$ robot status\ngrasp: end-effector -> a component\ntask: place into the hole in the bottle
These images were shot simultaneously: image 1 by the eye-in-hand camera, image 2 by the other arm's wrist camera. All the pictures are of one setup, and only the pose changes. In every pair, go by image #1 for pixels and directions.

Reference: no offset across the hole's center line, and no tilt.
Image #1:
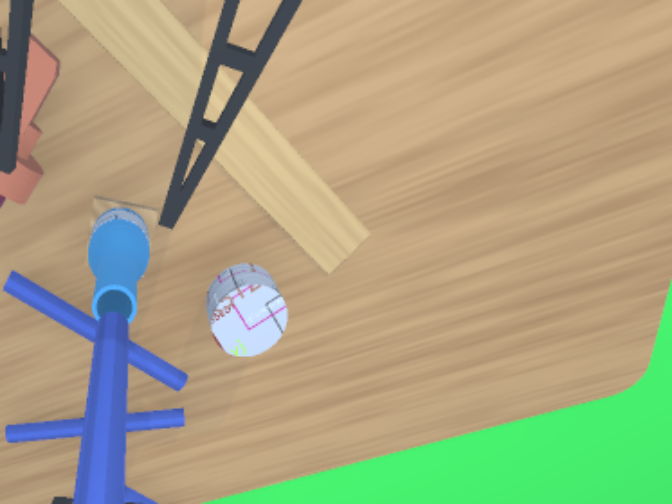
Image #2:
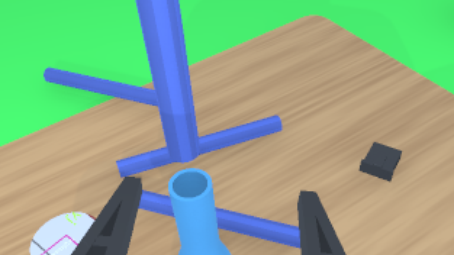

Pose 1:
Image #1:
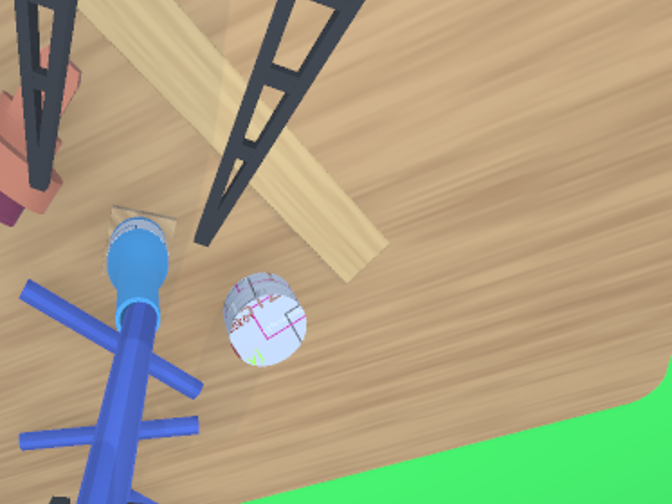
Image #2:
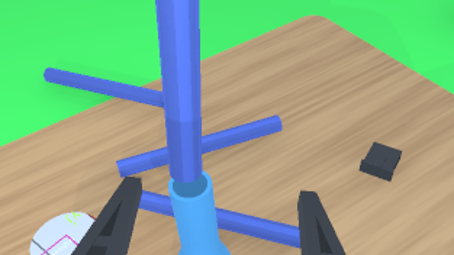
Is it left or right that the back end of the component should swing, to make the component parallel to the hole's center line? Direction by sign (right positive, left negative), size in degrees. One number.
+6

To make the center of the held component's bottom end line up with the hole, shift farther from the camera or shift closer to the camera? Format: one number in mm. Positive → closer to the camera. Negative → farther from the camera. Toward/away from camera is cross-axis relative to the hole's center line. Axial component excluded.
-6

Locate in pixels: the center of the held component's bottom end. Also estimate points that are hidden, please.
(140, 318)

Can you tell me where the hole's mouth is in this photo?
(137, 319)

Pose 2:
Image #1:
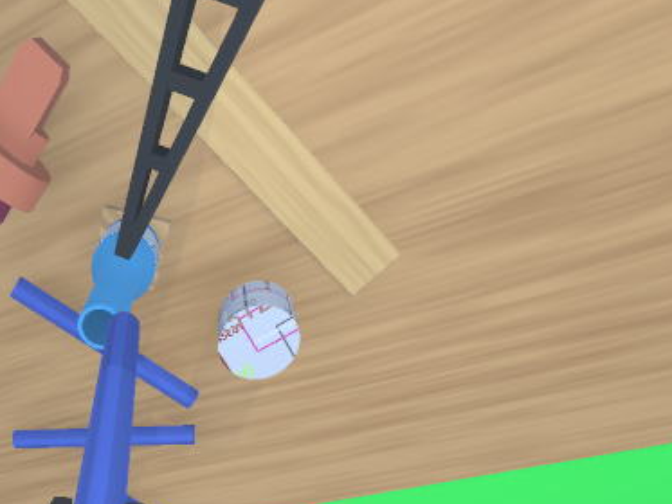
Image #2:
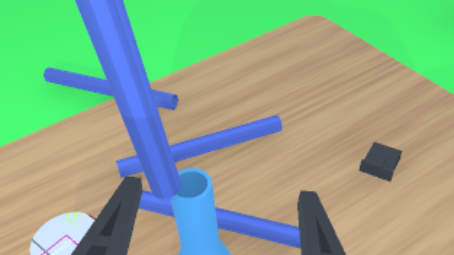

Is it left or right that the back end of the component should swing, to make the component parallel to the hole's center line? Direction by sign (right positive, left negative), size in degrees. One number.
-4

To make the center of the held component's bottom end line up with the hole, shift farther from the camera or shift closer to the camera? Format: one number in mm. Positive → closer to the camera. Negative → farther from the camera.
-4

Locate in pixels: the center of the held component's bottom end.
(123, 327)

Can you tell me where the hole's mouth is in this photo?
(100, 327)
